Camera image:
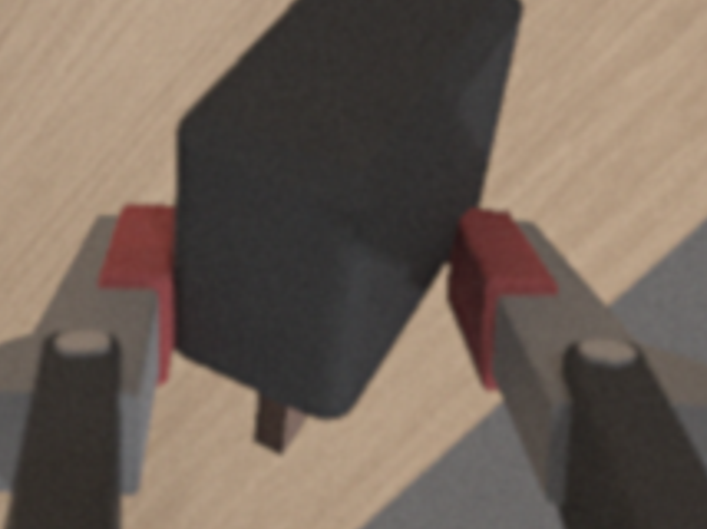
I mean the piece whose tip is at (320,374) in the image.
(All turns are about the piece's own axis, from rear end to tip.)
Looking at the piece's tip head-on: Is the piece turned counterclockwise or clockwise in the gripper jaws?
Counterclockwise

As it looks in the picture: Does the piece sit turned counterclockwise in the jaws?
No

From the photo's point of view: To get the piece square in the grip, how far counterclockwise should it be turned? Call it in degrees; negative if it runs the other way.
28
